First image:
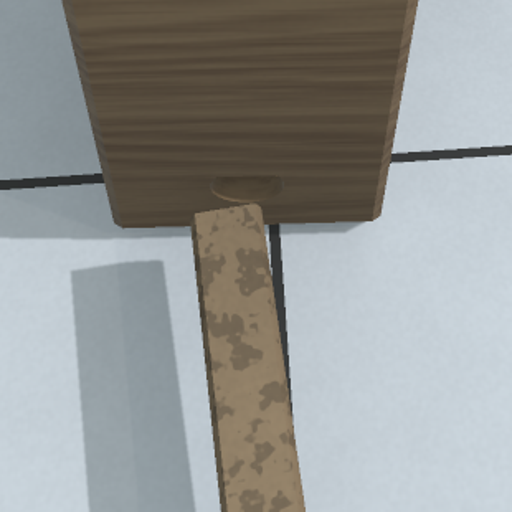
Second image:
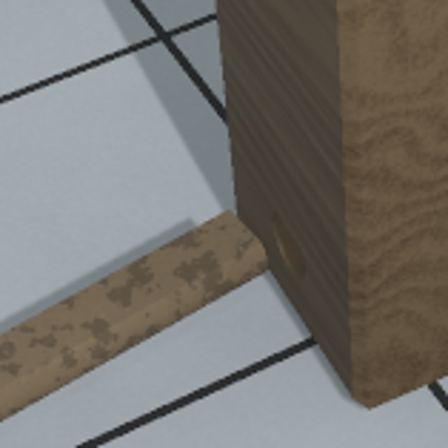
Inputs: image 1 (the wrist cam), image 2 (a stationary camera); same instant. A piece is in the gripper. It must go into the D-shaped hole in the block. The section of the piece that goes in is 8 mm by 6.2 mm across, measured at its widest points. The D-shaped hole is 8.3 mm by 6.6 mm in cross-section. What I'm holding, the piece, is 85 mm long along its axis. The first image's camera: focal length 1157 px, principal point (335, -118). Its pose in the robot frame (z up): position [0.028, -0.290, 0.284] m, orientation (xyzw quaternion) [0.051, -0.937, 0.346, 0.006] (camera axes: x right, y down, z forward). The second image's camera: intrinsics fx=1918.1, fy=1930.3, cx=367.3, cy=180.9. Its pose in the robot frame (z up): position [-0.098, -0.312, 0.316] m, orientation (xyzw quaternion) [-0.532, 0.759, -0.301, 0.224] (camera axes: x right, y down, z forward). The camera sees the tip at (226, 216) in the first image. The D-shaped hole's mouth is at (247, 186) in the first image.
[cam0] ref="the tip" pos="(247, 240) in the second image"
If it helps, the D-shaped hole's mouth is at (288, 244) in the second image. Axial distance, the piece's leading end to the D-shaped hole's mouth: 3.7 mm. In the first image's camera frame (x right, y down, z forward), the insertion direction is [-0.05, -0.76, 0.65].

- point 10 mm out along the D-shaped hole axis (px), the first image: (247, 272)
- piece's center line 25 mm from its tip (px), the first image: (256, 460)
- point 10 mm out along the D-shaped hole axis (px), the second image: (204, 277)
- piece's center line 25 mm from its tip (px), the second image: (46, 352)
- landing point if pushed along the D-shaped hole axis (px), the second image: (278, 227)
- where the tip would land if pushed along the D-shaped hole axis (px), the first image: (226, 184)

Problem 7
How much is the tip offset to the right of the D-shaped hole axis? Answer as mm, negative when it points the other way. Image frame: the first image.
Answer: -2

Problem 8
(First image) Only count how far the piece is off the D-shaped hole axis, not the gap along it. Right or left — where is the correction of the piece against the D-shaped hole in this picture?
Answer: Right

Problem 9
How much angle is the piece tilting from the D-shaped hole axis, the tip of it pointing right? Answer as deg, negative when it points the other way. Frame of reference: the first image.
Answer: -8

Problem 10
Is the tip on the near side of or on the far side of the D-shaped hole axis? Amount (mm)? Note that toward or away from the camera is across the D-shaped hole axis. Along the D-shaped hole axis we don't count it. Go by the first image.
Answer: 0 mm

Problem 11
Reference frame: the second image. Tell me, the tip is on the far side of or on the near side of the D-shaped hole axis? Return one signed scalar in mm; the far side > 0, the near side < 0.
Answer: 1
